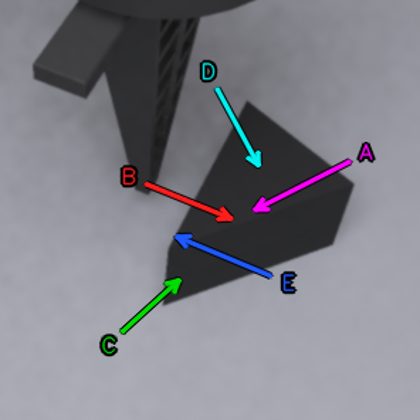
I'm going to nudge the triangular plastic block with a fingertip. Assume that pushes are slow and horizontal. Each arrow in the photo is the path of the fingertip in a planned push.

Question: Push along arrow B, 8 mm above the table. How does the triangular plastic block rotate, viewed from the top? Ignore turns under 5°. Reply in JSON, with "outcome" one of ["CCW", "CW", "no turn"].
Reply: {"outcome": "no turn"}
